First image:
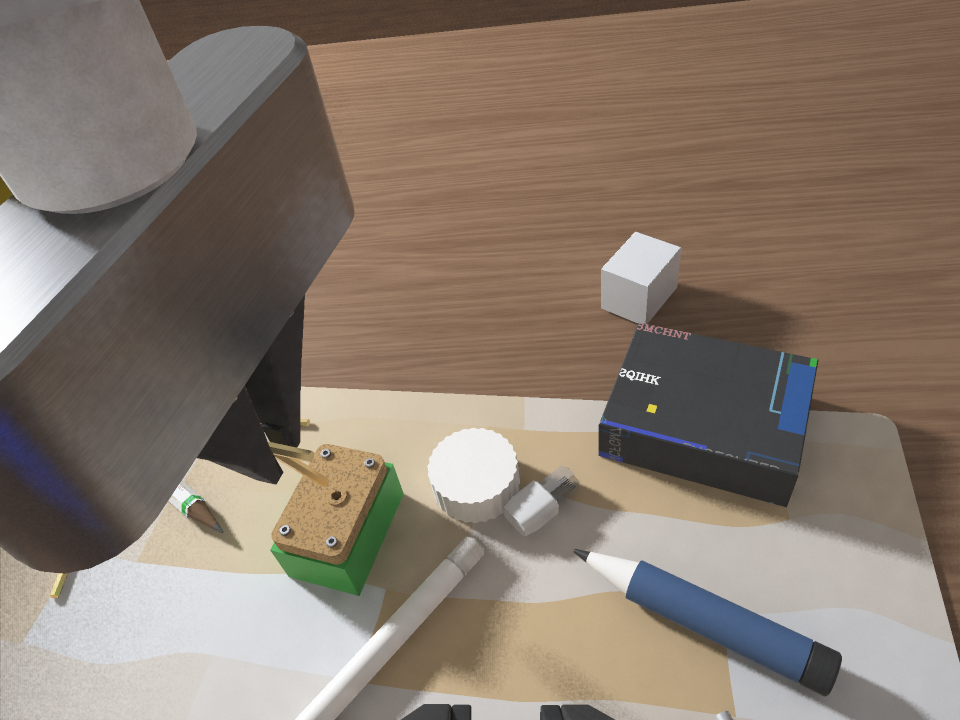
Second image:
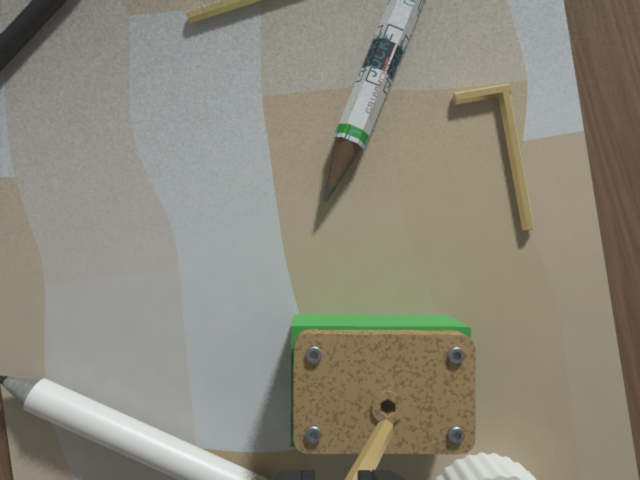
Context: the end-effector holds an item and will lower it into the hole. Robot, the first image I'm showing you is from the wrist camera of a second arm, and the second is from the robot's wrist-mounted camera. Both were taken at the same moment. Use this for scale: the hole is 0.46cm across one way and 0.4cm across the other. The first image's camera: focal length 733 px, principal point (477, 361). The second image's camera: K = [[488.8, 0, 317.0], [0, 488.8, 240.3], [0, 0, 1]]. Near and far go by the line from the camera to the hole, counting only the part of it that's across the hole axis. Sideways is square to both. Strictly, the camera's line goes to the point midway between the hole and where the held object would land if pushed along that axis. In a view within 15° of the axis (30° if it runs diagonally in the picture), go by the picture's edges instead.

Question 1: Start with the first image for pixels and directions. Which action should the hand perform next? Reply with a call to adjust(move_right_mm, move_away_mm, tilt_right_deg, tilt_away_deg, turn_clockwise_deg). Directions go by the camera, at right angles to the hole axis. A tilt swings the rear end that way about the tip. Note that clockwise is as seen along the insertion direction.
adjust(1.8, 1.8, 14, 13, 0)
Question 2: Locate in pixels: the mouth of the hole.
(336, 495)
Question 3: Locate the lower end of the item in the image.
(324, 482)
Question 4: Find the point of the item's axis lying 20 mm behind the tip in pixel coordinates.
(303, 469)
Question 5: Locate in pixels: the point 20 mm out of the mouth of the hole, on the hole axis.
(323, 469)
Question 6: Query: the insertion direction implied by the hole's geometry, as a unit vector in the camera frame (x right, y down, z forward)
[0.12, 0.66, 0.74]
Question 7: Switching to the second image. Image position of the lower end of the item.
(385, 427)
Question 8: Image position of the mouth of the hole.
(387, 408)
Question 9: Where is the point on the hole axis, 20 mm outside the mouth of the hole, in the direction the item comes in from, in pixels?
(400, 436)
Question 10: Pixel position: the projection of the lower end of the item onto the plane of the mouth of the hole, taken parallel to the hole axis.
(378, 408)
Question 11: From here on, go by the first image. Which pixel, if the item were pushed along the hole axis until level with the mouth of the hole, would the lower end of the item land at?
(333, 500)
